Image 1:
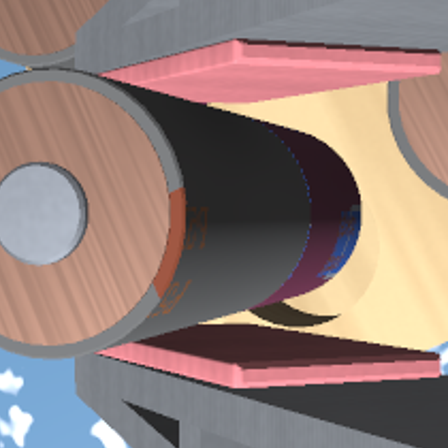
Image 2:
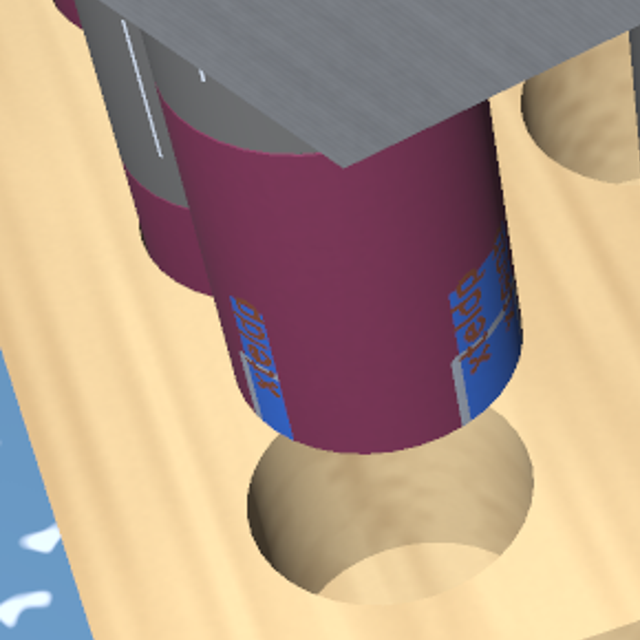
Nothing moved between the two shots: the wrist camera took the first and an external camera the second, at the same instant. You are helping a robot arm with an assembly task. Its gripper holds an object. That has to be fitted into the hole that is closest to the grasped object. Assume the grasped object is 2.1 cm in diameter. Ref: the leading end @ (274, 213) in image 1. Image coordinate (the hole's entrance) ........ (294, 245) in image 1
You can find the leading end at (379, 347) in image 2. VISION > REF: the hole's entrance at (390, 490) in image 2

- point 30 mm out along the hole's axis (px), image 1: (233, 252)
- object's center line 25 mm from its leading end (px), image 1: (218, 213)
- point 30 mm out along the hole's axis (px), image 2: (328, 207)
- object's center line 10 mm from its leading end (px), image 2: (359, 251)
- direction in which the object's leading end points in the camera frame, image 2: [0.00, 0.62, 0.78]
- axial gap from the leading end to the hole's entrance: 11 mm
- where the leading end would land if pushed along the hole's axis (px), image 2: (400, 447)
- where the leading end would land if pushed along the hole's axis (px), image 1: (295, 213)
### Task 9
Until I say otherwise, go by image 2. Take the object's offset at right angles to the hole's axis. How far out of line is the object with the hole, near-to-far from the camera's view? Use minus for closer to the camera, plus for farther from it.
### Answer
+4 mm
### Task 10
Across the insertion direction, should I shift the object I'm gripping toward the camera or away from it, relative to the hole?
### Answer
I should shift it toward the camera.
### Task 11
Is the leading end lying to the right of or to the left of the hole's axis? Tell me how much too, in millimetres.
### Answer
1 mm right
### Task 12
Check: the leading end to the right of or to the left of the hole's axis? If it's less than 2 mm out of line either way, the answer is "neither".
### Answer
neither
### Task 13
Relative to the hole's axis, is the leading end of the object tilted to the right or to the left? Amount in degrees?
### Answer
0°
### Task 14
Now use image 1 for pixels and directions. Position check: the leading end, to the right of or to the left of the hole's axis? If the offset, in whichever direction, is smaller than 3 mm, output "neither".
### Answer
neither
